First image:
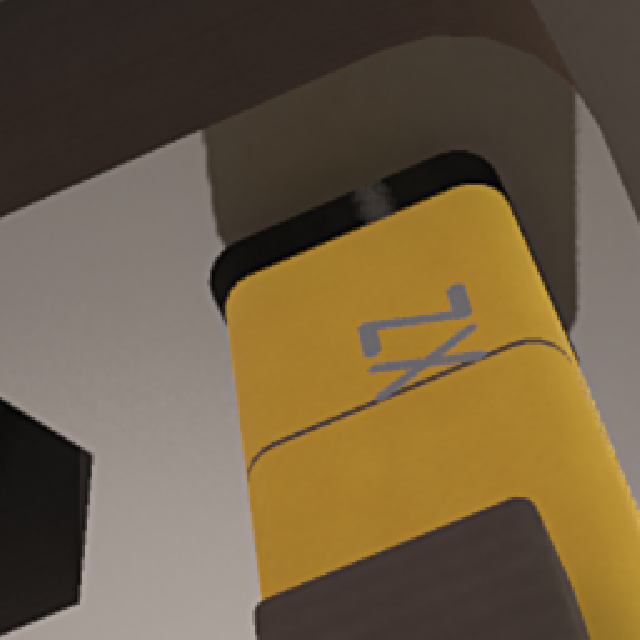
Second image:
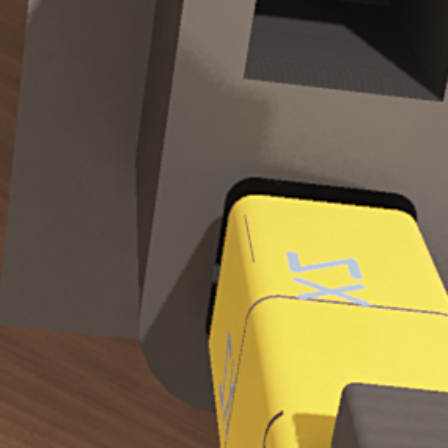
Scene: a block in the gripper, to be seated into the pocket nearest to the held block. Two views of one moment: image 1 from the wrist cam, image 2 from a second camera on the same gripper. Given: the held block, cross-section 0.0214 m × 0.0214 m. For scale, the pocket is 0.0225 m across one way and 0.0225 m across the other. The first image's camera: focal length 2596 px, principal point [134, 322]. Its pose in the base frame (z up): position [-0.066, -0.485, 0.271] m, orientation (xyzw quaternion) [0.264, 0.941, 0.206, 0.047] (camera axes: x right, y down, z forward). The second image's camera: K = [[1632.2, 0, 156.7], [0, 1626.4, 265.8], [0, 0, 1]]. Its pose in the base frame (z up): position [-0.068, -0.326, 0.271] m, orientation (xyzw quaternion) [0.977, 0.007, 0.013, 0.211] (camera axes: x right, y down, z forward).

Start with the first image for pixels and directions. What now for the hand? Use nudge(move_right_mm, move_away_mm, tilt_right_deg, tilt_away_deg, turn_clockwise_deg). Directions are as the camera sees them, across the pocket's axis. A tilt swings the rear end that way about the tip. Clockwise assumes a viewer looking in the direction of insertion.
nudge(-0.4, -0.2, 0, 0, 0)

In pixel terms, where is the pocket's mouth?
[396, 326]

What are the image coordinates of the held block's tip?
[409, 352]

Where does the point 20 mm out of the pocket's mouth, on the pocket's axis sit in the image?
[430, 451]

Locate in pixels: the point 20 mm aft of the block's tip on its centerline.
[444, 483]

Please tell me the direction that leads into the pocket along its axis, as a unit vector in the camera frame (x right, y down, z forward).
[-0.02, -0.41, 0.91]

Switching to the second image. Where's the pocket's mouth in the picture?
[309, 273]

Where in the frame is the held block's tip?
[311, 286]

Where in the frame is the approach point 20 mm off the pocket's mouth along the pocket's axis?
[330, 351]

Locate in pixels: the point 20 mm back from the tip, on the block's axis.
[332, 368]

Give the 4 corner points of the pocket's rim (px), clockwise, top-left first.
[228, 173], [422, 195], [386, 367], [201, 348]

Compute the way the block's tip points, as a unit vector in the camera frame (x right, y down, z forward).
[-0.02, -0.41, 0.91]

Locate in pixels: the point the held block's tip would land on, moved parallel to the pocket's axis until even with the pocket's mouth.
[307, 270]

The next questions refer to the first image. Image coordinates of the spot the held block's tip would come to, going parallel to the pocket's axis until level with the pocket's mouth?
[402, 327]
